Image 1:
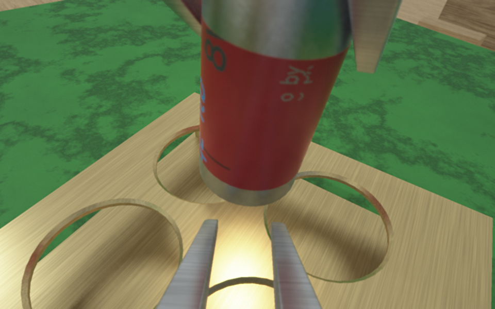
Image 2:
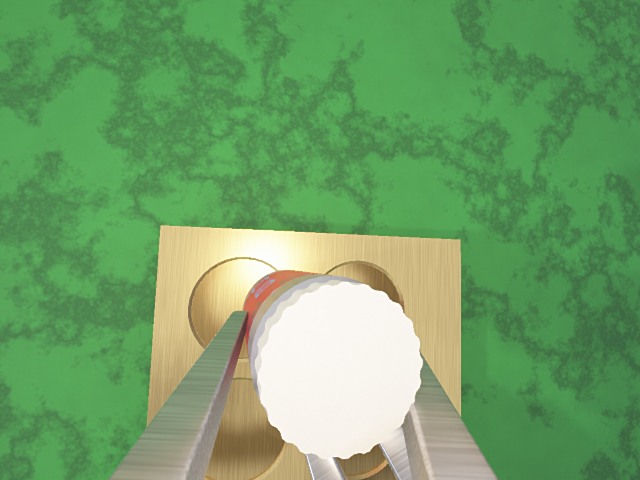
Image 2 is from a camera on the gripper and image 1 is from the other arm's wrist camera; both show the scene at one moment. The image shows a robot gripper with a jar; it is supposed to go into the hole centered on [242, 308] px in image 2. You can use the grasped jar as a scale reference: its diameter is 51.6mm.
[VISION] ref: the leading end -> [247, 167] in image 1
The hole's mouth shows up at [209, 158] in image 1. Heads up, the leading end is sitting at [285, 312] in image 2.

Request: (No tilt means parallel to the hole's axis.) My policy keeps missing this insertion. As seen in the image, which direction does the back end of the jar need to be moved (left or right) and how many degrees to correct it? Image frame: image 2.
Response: Left, 5 degrees

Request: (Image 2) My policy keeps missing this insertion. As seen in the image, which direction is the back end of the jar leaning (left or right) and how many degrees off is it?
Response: Right, 5 degrees
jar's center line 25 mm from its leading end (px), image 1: [254, 133]
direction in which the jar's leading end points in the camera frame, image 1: [-0.13, 0.67, 0.73]
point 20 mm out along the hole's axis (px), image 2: [240, 313]
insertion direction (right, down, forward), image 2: [-0.16, 0.07, 0.98]
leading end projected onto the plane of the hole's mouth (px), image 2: [284, 310]
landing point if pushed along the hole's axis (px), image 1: [246, 178]

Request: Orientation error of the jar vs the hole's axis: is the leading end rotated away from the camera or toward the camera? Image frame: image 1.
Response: away

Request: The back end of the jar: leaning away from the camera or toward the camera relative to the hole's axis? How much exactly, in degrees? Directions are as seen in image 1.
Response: toward, 3°
